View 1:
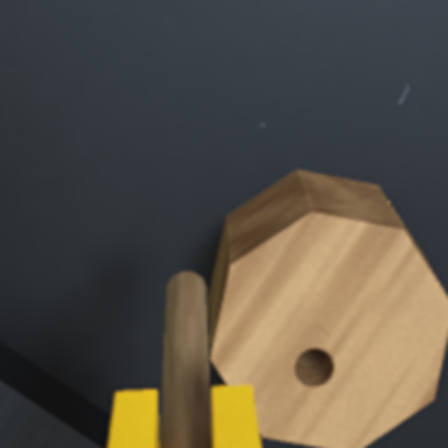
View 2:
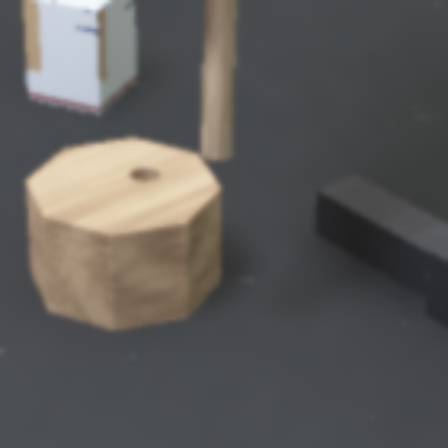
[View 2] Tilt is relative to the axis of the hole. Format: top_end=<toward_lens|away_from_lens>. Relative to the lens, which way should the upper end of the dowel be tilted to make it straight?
top_end=toward_lens

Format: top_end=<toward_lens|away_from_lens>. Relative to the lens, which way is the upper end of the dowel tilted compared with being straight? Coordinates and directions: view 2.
top_end=away_from_lens

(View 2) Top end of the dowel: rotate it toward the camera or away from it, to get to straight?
Toward

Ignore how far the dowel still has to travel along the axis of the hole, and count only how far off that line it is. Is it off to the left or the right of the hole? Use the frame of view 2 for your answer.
right

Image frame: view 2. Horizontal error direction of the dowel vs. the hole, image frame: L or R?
R

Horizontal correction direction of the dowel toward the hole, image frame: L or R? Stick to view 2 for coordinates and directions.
L

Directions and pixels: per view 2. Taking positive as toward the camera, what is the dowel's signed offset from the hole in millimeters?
+30.7 mm

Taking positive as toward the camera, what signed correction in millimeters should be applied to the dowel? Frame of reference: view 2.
-30.7 mm
